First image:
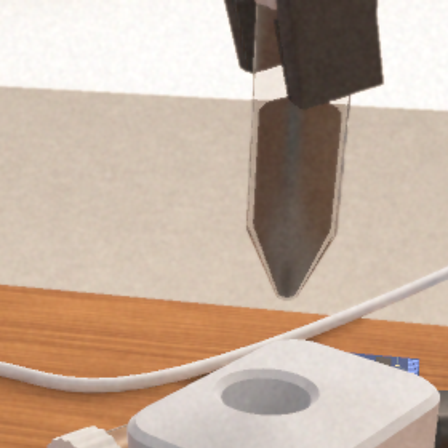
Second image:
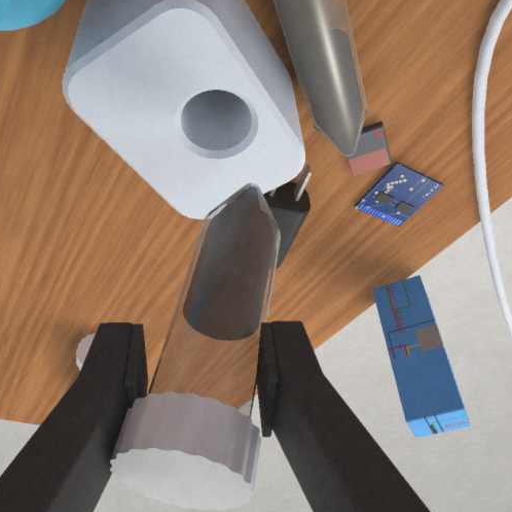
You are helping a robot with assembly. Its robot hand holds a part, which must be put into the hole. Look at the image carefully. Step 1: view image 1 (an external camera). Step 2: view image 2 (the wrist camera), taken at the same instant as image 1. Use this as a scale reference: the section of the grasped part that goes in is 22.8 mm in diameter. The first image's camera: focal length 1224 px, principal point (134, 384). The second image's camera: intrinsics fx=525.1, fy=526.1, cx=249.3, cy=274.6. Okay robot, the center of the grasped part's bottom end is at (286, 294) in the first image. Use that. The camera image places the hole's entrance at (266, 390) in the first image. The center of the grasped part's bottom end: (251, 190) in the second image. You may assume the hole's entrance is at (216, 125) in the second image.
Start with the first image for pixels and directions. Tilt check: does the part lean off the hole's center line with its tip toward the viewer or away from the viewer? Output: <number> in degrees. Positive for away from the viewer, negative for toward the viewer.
13
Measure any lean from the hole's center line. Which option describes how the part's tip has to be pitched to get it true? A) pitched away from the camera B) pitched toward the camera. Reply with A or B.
B
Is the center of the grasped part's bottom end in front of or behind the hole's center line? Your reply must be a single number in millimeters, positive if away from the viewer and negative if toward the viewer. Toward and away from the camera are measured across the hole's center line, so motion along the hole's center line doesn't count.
13
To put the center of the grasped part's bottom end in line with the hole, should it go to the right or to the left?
Left
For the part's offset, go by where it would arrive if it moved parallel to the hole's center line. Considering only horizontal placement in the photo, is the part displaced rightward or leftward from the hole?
It's displaced rightward.
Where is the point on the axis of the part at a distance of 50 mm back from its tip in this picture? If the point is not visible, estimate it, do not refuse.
(299, 118)
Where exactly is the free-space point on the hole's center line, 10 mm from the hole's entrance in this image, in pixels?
(268, 355)
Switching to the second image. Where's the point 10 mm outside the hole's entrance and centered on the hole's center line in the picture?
(217, 144)
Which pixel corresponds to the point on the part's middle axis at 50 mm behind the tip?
(221, 313)
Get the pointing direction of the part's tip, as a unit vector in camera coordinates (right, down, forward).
[0.15, -0.72, 0.67]
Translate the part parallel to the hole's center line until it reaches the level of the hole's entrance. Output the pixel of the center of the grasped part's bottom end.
(247, 146)
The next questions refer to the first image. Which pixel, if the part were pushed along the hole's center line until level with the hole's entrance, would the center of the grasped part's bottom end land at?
(282, 370)
